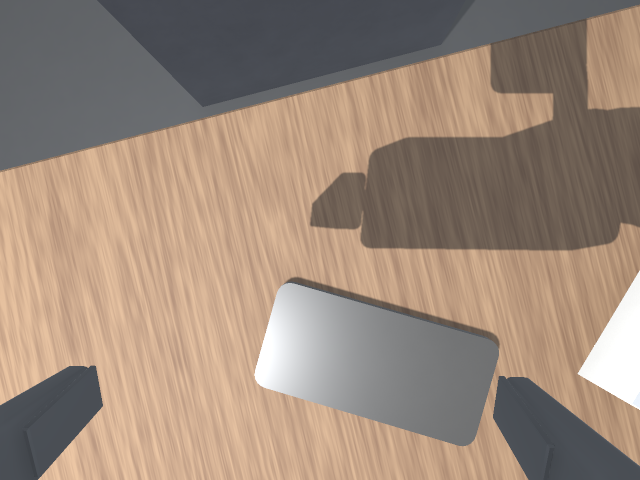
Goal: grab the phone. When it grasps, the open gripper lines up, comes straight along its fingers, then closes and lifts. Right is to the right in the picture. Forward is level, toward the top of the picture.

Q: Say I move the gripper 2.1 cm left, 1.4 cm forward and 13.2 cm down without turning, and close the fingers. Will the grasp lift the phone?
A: No.

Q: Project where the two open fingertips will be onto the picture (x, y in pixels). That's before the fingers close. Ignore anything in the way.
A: (203, 278) and (366, 281)

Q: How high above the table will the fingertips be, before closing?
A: 0.9 cm

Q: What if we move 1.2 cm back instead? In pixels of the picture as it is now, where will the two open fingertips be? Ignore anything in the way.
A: (100, 430) and (495, 443)

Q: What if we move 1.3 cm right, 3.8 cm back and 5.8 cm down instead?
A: (219, 421) and (465, 429)

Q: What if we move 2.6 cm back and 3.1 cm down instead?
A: (157, 425) and (454, 435)

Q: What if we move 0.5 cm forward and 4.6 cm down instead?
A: (176, 325) and (441, 330)
